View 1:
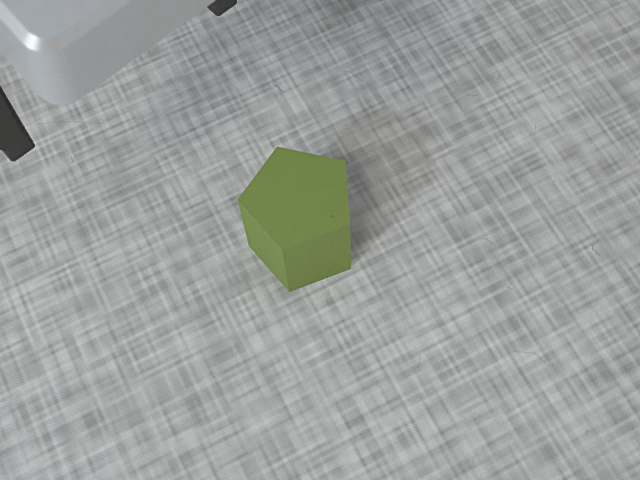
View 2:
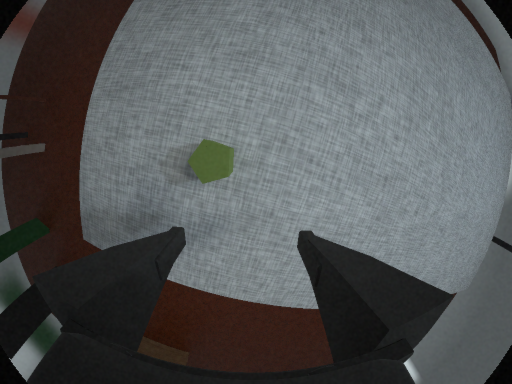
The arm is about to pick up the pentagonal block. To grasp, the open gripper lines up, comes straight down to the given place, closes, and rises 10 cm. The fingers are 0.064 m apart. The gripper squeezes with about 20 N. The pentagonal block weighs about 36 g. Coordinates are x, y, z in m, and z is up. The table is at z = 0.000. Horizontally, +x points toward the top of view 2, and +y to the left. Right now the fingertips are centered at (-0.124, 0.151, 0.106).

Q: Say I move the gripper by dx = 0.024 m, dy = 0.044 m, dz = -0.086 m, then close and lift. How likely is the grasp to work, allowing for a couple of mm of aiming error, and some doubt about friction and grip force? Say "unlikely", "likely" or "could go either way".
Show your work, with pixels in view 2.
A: Open fingertips: (172, 174) and (233, 175)
Their height above the table: 0.020 m
Way in: clear.
The fingers overlap it by 0.019 m from their tips.
Width at the pads: 0.028 m
Once gripped, the pads press on it about 20° from head-on.
Weight: about 36 g
Center of mass: (214, 160), 0.015 m horizontally from the middle of where it's gripped
The pads can hold that.
Answer: likely
